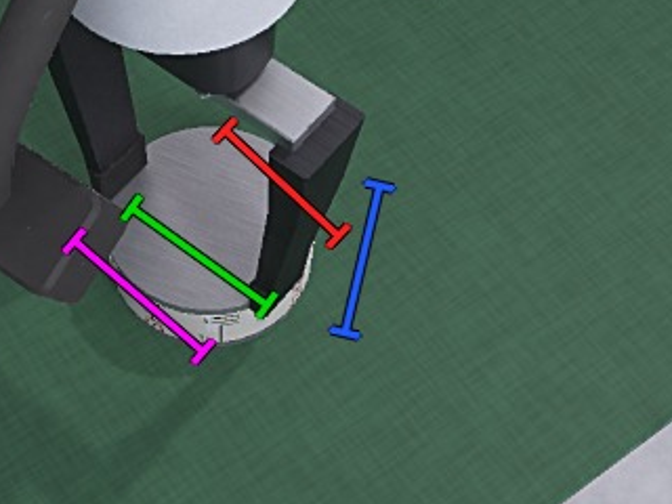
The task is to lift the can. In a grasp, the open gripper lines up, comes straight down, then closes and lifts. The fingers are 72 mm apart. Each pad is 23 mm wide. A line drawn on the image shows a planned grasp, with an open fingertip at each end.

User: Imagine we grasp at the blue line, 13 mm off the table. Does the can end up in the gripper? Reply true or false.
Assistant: false
